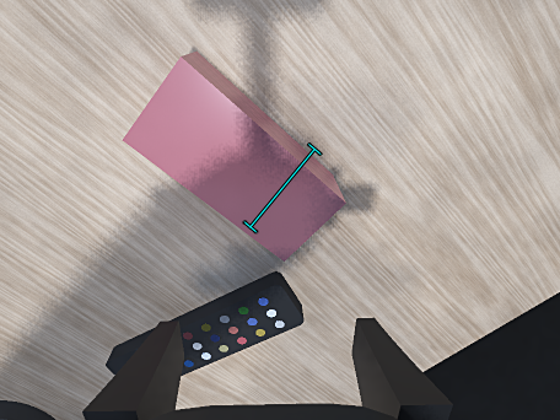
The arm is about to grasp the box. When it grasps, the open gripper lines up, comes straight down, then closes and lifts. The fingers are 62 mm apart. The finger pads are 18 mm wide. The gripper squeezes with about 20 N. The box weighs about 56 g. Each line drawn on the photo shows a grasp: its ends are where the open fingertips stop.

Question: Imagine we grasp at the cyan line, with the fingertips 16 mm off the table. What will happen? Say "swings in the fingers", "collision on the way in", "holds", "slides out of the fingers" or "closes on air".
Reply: holds
